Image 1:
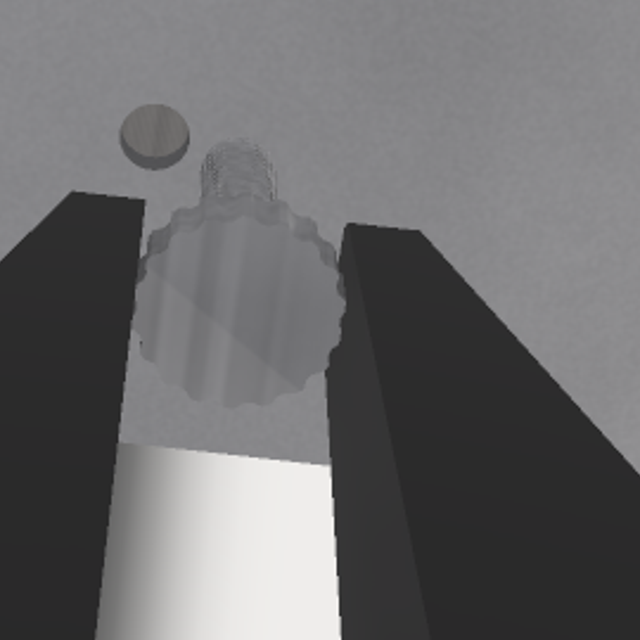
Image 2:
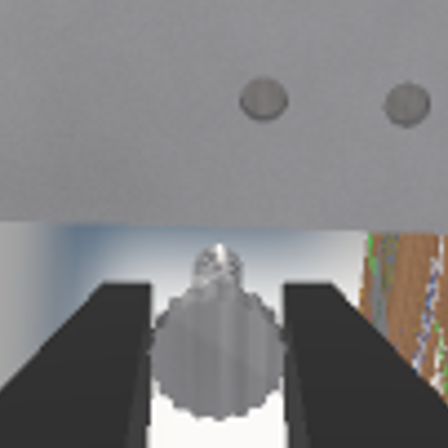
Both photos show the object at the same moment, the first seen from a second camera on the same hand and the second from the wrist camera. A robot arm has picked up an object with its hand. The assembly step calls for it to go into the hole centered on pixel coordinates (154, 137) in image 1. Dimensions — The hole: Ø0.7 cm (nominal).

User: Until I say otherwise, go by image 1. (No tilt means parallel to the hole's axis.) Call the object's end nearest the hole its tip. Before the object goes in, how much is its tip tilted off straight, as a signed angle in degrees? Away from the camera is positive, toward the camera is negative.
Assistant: -2°
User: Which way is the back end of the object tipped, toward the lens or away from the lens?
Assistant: Away from the lens
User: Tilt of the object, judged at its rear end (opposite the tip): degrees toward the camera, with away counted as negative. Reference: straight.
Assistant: -2°
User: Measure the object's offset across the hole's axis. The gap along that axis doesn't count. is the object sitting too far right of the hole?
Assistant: yes
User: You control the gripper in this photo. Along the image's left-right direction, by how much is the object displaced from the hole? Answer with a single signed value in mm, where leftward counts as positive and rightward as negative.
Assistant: -7.3 mm
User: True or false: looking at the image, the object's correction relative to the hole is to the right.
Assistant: False
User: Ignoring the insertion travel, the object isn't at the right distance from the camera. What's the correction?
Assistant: Move it farther from the camera.
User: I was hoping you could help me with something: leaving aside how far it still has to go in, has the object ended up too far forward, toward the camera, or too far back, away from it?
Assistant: forward
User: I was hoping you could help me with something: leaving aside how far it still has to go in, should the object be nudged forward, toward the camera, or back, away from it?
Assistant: back
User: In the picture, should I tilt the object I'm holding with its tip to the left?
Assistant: Yes
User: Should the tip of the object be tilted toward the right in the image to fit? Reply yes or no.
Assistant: no
